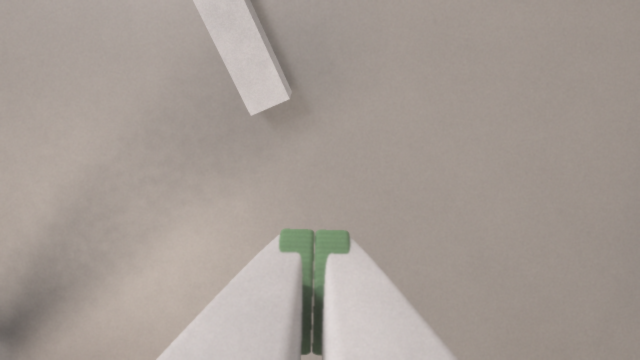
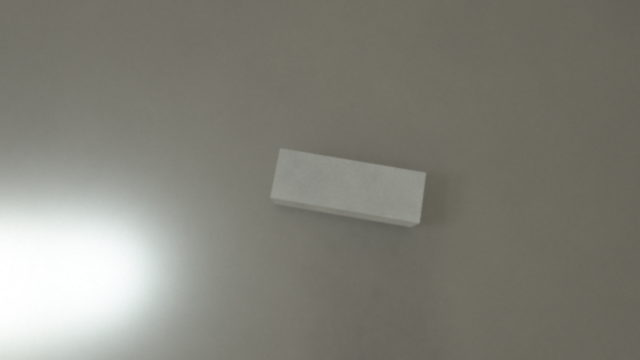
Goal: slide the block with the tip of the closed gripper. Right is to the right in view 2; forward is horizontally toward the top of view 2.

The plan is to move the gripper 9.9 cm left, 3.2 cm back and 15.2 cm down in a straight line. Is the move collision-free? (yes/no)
yes
